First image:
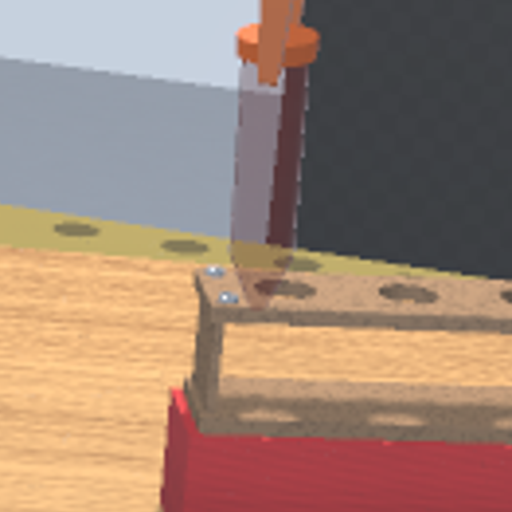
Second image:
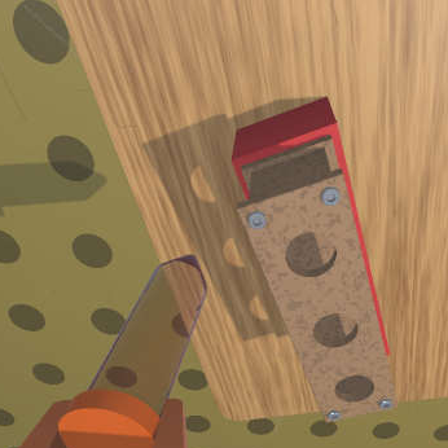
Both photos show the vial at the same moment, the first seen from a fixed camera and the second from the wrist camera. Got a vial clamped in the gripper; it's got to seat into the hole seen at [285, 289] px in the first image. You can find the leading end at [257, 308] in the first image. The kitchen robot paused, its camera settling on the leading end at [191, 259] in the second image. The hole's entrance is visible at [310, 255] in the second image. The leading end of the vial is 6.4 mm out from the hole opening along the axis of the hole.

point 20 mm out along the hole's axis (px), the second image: [315, 287]
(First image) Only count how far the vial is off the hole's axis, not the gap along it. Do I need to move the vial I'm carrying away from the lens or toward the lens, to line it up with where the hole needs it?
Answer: I need to move it away from the lens.
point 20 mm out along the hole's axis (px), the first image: [292, 223]
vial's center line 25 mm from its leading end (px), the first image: [263, 223]
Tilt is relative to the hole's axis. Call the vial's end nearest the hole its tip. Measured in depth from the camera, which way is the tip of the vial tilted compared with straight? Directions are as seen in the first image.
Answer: Away from the camera
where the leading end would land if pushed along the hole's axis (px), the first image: [254, 330]
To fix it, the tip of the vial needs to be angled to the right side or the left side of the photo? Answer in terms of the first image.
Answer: It needs to be angled to the left side.
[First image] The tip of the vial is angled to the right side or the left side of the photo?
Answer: It is angled to the right side.
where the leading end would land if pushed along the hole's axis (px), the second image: [193, 250]
